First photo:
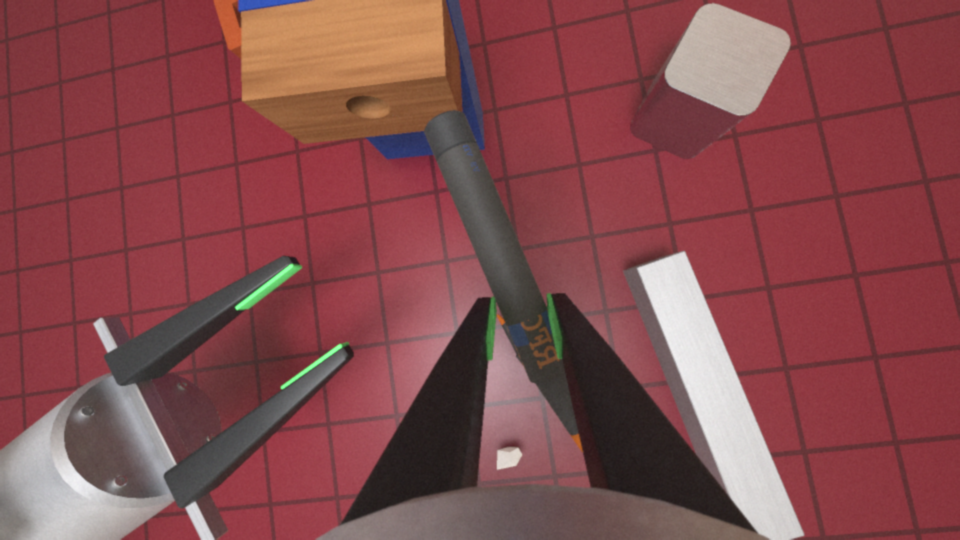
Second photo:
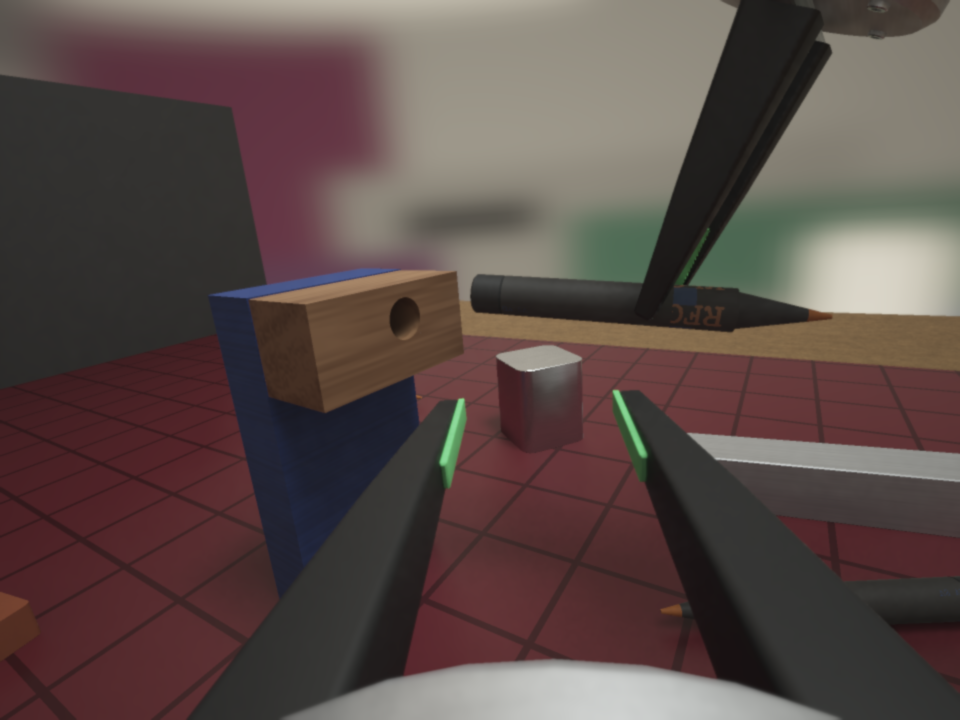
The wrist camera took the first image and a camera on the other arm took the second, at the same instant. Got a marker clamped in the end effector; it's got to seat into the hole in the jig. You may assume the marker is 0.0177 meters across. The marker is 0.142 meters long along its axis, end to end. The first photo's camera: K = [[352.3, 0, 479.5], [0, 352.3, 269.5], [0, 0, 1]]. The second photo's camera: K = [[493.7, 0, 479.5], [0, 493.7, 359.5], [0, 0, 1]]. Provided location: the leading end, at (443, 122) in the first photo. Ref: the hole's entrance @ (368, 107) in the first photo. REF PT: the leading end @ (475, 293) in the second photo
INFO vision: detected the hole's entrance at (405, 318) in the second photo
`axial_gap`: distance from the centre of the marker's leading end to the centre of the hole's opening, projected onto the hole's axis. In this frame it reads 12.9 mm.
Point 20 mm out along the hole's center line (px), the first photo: (370, 153)
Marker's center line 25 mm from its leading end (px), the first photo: (468, 179)
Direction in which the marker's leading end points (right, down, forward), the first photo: [-0.39, -0.92, 0.02]
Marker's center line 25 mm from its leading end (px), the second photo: (529, 296)
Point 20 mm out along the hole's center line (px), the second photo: (440, 321)
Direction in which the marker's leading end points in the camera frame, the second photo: [-0.96, -0.10, 0.28]
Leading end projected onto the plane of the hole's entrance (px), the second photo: (453, 292)
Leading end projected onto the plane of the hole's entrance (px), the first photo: (442, 91)
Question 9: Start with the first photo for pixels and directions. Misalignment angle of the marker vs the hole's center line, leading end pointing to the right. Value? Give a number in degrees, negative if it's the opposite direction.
-20
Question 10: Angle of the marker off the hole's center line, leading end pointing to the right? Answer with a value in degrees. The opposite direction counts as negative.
-20
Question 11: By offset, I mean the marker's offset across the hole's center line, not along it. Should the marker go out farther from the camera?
Yes
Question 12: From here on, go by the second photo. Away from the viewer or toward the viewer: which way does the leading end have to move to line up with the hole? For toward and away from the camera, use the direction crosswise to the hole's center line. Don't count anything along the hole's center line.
Toward
